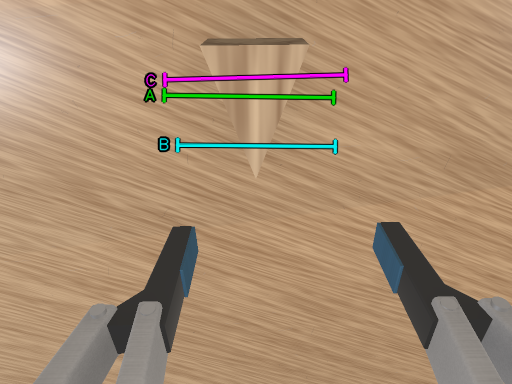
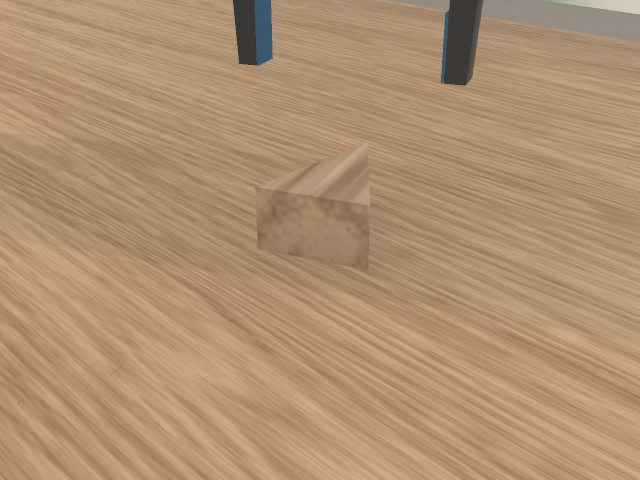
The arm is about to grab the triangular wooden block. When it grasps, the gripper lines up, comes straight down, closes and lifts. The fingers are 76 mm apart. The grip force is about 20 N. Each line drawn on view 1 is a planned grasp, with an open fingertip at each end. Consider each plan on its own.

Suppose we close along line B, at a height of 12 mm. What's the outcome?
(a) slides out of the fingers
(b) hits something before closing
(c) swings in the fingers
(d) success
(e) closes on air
d

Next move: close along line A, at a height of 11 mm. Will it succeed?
Yes
